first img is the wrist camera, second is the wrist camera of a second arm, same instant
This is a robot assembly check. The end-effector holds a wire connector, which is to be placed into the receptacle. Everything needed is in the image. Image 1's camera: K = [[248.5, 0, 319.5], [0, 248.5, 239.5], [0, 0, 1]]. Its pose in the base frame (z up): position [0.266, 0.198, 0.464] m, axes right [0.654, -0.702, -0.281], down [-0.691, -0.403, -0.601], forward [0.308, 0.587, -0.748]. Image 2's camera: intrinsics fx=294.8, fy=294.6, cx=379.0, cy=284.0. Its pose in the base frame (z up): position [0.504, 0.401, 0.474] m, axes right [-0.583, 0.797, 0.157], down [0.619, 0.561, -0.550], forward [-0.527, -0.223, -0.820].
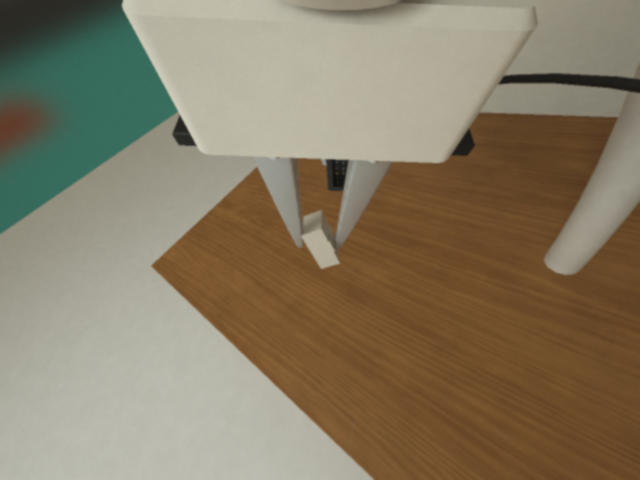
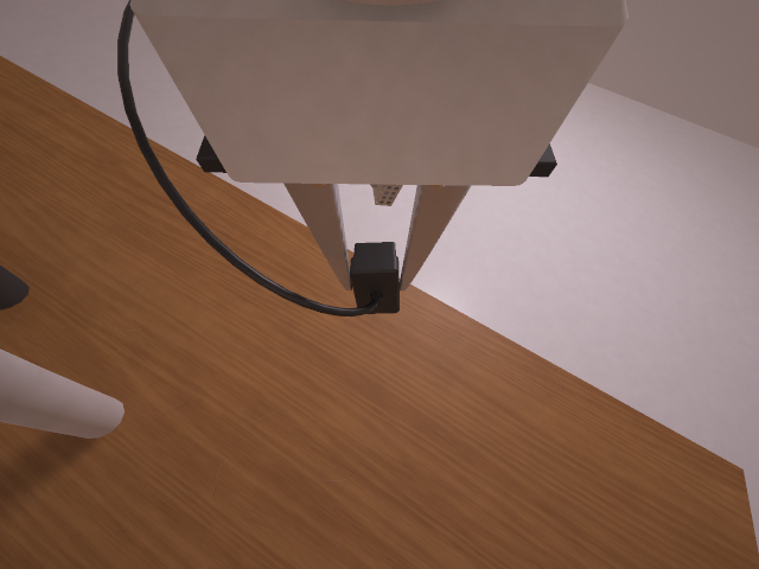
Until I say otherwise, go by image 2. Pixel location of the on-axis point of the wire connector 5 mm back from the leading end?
[389, 188]
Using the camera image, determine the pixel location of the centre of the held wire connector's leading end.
[389, 193]
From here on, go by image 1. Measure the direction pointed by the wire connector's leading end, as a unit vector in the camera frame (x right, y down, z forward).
[0.01, -0.63, 0.77]
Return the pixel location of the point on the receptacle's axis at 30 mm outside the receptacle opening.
[337, 197]
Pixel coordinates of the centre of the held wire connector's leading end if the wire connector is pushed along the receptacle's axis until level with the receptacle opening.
[329, 169]
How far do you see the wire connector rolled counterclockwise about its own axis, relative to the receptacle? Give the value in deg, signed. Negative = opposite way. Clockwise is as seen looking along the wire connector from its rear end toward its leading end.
+20
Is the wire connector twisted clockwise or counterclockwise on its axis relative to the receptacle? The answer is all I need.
Counterclockwise
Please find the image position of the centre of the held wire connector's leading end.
[321, 229]
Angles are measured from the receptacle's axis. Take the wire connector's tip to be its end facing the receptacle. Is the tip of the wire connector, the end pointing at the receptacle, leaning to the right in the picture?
No
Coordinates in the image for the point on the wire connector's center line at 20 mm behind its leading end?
[321, 246]
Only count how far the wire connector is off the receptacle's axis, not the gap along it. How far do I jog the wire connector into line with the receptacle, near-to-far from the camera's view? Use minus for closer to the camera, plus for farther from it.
+4.3 mm
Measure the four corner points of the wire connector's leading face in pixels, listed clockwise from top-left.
[303, 216], [321, 209], [337, 241], [321, 246]
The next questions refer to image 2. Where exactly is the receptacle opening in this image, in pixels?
[377, 265]
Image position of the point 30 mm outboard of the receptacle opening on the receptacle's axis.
[377, 234]
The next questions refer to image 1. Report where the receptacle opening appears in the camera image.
[340, 174]
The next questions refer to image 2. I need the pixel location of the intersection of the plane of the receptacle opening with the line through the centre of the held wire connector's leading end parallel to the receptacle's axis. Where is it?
[391, 259]
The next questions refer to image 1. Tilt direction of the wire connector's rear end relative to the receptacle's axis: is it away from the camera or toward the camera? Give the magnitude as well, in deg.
Toward, 17°
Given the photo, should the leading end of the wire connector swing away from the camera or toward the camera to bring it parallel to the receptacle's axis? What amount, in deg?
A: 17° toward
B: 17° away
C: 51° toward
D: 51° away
A
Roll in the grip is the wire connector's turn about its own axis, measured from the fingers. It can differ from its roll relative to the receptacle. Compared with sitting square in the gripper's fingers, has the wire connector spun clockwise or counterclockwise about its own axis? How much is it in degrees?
Counterclockwise, 25°
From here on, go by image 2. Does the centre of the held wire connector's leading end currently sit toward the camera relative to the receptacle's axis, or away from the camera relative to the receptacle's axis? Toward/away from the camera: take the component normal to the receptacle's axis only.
Toward
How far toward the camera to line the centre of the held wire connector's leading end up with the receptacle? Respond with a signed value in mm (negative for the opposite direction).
-5.9
